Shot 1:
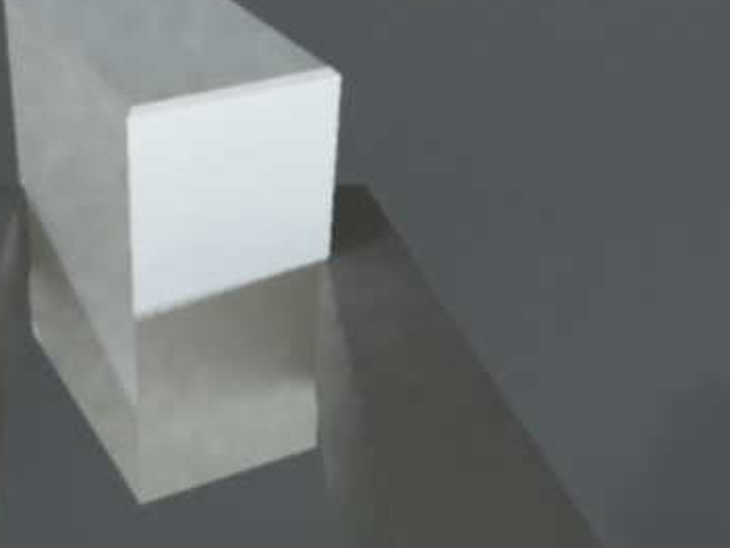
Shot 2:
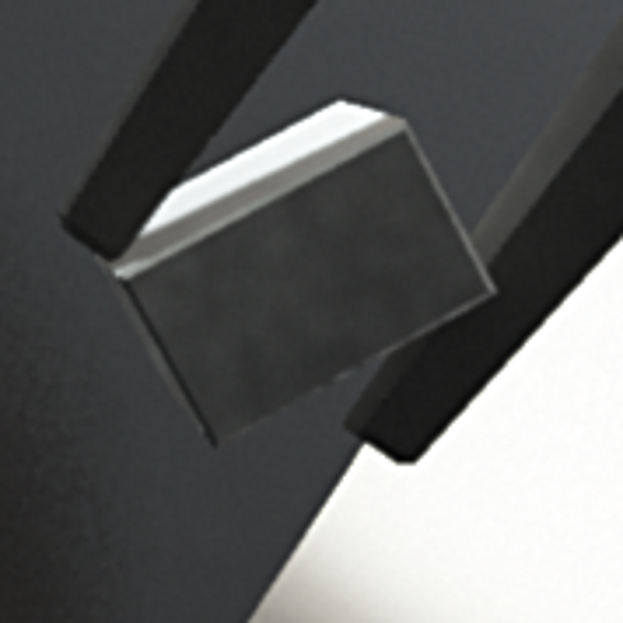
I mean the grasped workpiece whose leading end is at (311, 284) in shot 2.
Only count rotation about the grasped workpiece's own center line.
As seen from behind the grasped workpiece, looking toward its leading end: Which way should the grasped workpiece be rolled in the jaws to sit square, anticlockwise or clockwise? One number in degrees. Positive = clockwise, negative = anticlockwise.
25
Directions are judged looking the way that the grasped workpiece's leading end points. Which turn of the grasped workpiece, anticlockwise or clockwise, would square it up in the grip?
clockwise
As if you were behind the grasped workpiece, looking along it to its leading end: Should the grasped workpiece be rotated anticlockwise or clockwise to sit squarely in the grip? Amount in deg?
clockwise, 25°
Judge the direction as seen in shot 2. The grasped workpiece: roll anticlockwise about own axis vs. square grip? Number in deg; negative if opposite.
-25
